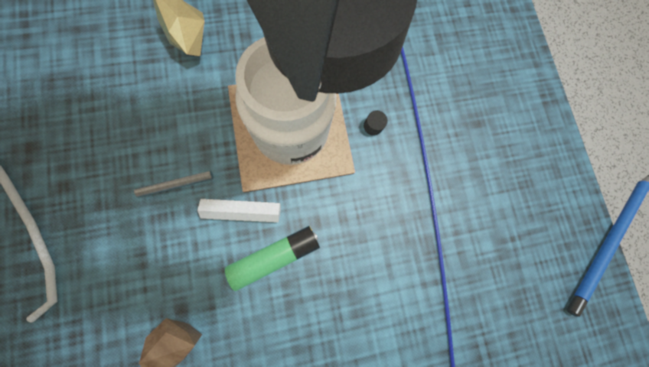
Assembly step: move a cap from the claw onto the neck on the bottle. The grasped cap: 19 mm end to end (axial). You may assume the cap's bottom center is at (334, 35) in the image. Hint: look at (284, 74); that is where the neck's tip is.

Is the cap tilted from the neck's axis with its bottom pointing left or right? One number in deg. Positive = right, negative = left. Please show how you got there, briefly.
Bottom at (334, 35)
10 mm back along its center line: (334, 13)
If it were straight, that would be at (337, 15)
The difference has a component of 2.7 px left
At about 2.74 px/mm, that's 2.7 / 2.74 = 1.0 mm
Its back end leans asin(1.0 / 10) = 6° that way, so its bottom points right
Final answer: +6

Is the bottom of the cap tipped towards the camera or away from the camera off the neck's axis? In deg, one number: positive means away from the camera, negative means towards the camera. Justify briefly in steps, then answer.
Bottom at (334, 35)
10 mm back along its center line: (334, 13)
If it were straight, that would be at (337, 15)
The difference has a component of 2.6 px away from the camera
At about 2.41 px/mm, that's 2.6 / 2.41 = 1.1 mm
Its back end leans asin(1.1 / 10) = 6° that way, so its bottom points towards the camera
Final answer: -6

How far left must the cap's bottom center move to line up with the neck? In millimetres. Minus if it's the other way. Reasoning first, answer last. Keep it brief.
Bottom at (334, 35), neck at (284, 74)
Gap along the axis ≈ 31.6 mm
Pushed straight on, it lands at (327, 79)
Its miss has a component of 43.5 px right
Scale that way ≈ 1.95 px/mm
Offset = 43.5 / 1.95 = 22.3 mm
Final answer: +22.3

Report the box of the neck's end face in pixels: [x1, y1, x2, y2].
[237, 34, 329, 118]

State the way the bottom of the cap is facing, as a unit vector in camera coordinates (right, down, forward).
[0.02, 0.27, 0.96]

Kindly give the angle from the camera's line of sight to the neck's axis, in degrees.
32°

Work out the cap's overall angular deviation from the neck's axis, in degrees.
8°
